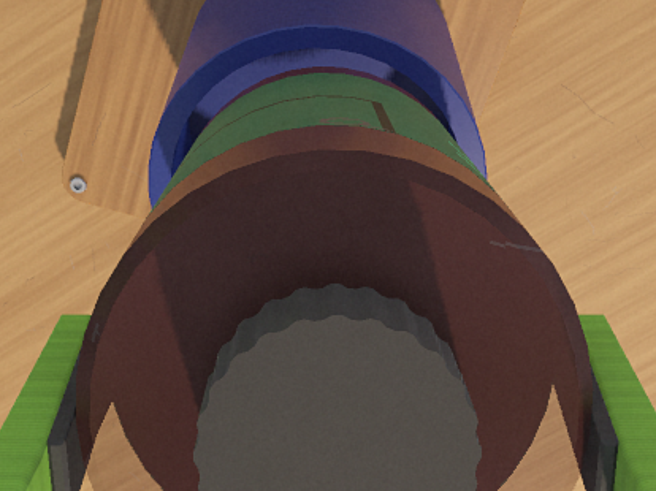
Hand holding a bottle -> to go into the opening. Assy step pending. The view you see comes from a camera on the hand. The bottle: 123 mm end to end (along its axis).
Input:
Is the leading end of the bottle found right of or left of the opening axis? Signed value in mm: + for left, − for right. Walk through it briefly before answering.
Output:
Leading end at (324, 209), opening at (317, 187)
Gap along the axis ≈ 10.0 mm
Pushed straight in, it lands at (324, 188)
Its miss has a component of 7.1 px right
Scale that way ≈ 4.64 px/mm
Offset = 7.1 / 4.64 = 1.5 mm
=> -1.5
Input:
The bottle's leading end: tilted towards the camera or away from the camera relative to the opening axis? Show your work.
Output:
Leading end at (324, 209)
50 mm back along its center line: (327, 272)
If it were straight, that would be at (322, 343)
The difference has a component of 65.7 px towards the camera
At about 5.17 px/mm, that's 65.7 / 5.17 = 12.7 mm
Its tail end leans asin(12.7 / 50) = 15° that way, so its leading end points away from the camera
=> away
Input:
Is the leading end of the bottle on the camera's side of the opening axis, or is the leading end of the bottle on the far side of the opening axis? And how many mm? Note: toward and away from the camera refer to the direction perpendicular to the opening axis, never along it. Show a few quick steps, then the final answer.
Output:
Leading end at (324, 209), opening at (317, 187)
Gap along the axis ≈ 10.0 mm
Pushed straight in, it lands at (324, 188)
Its miss has a component of 1.7 px away from the camera
Scale that way ≈ 4.19 px/mm
Offset = 1.7 / 4.19 = 0.4 mm
=> 0.4 mm to the far side
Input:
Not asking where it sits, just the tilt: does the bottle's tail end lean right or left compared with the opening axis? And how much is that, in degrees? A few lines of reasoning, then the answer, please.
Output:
Leading end at (324, 209)
50 mm back along its center line: (327, 272)
If it were straight, that would be at (322, 343)
The difference has a component of 3.8 px right
At about 5.98 px/mm, that's 3.8 / 5.98 = 0.6 mm
Its tail end leans asin(0.6 / 50) = 1° that way, so its leading end points left
=> 1° right
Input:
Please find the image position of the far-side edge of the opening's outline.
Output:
(314, 313)
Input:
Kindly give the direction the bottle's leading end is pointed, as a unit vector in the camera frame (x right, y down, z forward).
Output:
[-0.02, -0.13, 0.99]
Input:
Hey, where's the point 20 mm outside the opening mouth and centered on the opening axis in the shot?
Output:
(316, 230)
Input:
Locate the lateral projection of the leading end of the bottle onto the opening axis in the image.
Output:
(316, 207)
